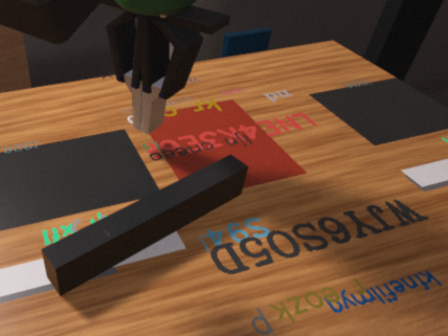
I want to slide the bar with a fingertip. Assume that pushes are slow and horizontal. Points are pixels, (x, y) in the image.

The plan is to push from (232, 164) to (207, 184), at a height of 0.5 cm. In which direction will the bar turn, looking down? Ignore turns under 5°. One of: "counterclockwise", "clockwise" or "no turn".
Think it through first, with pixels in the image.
In the image, it goes mostly left.
The center of mass is at (154, 218). Projected to the push's height, it's at (153, 226).
The push's line passes through the center of mass.
Pushing left, through the center of mass, slides it with almost no turn.
Answer: no turn
